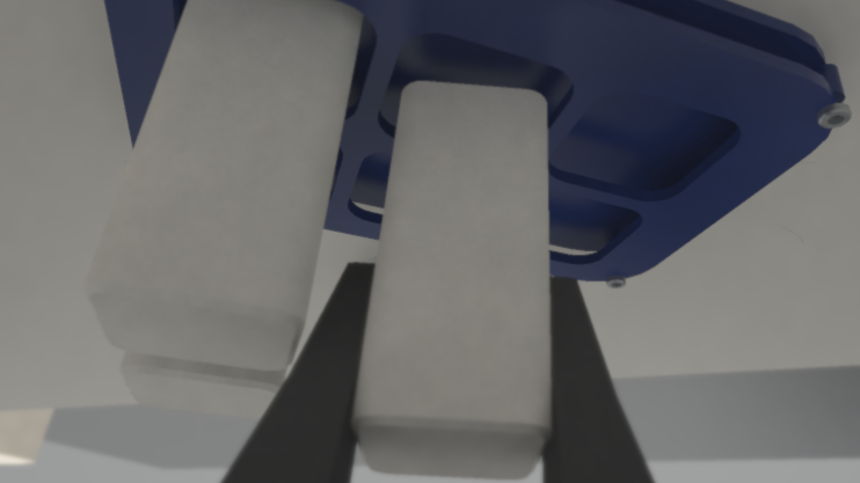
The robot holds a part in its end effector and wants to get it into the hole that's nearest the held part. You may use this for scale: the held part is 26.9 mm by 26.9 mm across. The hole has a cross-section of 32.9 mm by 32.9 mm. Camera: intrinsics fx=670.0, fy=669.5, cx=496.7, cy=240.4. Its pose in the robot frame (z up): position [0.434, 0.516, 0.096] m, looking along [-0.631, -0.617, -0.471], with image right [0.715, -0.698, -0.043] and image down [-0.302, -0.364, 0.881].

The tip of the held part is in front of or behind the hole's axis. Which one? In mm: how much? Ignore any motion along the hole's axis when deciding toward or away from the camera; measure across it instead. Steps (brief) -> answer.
Leading end at (472, 132), hole at (471, 107)
Gap along the axis ≈ 2.9 mm
Pushed straight in, it lands at (473, 120)
Its miss has a component of 12.8 px away from the viewer
Scale that way ≈ 3.24 px/mm
Offset = 12.8 / 3.24 = 4.0 mm
Answer: behind, 4.0 mm
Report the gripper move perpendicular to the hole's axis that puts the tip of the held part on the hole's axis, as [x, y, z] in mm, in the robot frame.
[2.7, 2.9, 0.0]
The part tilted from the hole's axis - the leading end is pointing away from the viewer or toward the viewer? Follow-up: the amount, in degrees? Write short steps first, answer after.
Leading end at (472, 132)
50 mm back along its center line: (455, 372)
If it were straight, that would be at (453, 381)
The difference has a component of 8.3 px toward the viewer
At about 1.82 px/mm, that's 8.3 / 1.82 = 4.6 mm
Its tail end leans asin(4.6 / 50) = 5° that way, so its leading end points away from the viewer
Answer: away, 5°
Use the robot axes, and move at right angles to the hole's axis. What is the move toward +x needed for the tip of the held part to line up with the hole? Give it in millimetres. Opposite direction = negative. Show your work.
Move to the right ≈ -0.5 mm, along [0.66, -0.75, 0.00]
Move away from the viewer ≈ -3.9 mm, along [-0.75, -0.66, 0.00]
x: -0.5 × 0.66 + -3.9 × -0.75 = 2.6 mm
Answer: +2.6
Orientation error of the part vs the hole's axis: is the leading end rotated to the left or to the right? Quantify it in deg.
0°
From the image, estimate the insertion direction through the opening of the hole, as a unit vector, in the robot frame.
[0.00, 0.00, -1.00]
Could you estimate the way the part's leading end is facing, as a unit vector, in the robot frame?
[-0.07, -0.06, -1.00]
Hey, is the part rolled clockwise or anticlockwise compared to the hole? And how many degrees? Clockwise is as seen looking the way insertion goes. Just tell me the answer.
anticlockwise, 16°
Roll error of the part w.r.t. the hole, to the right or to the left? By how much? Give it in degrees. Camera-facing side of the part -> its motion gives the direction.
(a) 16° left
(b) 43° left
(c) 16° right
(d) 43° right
a
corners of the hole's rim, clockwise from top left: (409, 22), (587, 76), (518, 170), (371, 134)
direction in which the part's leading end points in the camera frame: [0.03, -0.84, 0.55]
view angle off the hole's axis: 51°
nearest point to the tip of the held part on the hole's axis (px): (470, 119)
